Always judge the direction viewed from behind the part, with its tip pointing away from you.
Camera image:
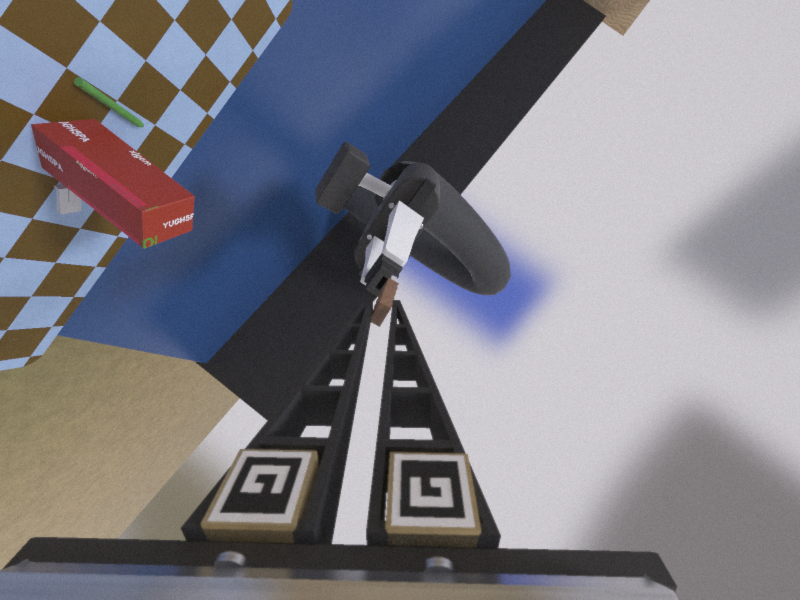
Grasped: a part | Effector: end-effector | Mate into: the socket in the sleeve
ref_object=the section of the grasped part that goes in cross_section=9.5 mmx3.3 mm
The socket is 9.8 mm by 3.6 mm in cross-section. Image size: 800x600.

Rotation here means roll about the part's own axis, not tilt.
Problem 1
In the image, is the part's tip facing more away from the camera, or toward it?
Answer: away
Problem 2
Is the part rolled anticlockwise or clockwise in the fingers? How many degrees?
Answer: 29° clockwise
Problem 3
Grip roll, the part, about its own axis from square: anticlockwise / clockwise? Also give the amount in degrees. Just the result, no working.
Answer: 29° clockwise
